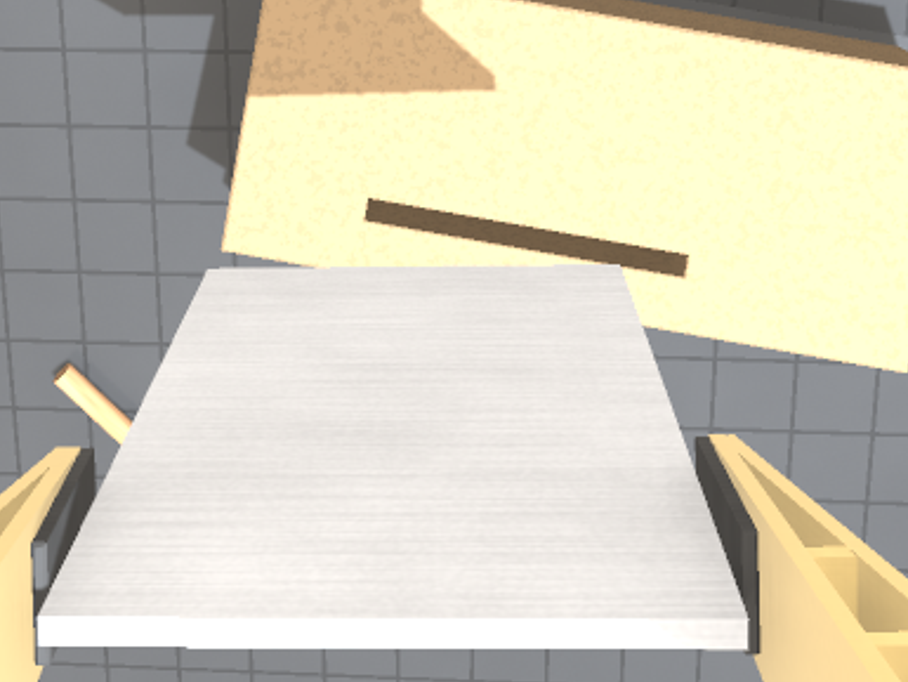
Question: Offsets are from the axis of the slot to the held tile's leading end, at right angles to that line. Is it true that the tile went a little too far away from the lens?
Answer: No
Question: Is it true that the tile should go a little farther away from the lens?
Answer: Yes
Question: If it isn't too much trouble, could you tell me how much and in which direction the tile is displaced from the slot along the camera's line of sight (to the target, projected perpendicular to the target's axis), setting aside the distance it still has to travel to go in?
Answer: 17 mm toward the camera
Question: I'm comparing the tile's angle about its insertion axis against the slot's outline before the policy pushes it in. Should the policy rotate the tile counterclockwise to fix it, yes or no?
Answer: No.
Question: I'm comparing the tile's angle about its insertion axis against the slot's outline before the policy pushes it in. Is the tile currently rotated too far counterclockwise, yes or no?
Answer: Yes.
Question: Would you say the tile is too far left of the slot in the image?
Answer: Yes
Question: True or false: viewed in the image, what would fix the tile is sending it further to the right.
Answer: True
